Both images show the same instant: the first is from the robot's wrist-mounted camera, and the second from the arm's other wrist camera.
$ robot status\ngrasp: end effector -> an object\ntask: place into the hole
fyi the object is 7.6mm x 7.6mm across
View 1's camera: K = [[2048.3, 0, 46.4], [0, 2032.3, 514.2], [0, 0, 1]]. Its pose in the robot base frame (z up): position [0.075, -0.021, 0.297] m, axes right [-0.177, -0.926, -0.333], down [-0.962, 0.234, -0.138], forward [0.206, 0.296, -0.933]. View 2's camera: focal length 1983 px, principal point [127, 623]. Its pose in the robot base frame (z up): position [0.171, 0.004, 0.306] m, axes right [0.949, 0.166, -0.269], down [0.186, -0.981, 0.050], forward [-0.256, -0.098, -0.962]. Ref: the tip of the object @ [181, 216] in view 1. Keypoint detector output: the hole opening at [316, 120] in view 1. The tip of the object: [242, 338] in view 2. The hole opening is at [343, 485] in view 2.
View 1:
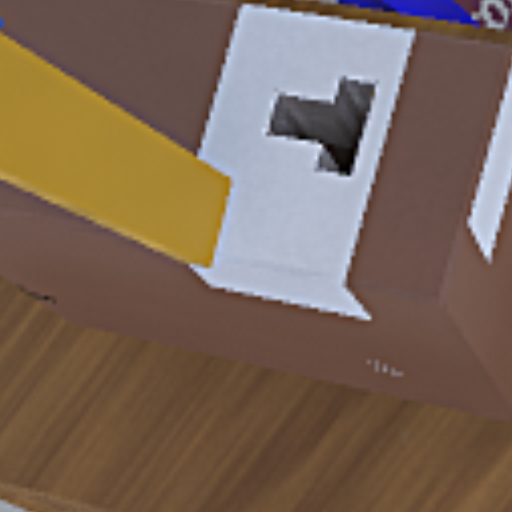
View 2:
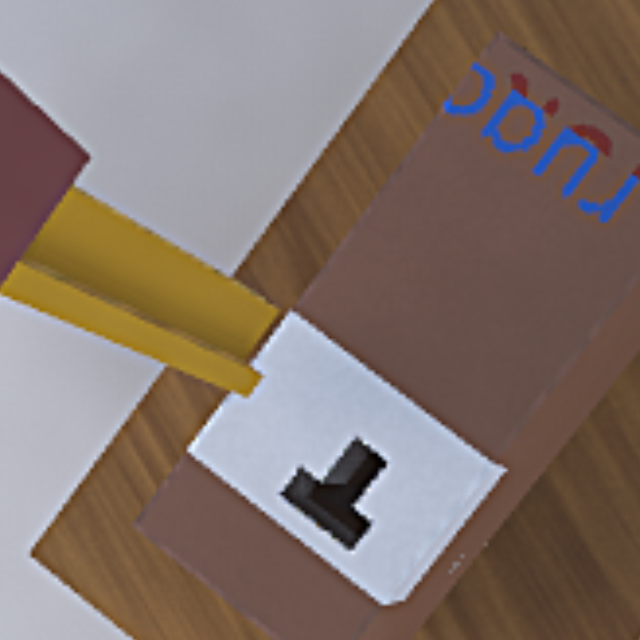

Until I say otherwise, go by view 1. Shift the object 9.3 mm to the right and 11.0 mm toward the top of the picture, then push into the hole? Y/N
No. Swing the object's rear end 7° toward the top of the picture, pivoting on its tip. Then make that move, and guide it straight in.
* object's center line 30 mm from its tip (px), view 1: [52, 148]
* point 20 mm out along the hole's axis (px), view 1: [263, 40]
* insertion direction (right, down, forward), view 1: [0.33, 0.14, 0.93]
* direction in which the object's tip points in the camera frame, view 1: [0.36, 0.02, 0.93]
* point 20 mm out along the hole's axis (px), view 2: [302, 481]
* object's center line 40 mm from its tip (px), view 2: [61, 245]
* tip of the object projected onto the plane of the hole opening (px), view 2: [268, 348]
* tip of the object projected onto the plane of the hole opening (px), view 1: [215, 250]
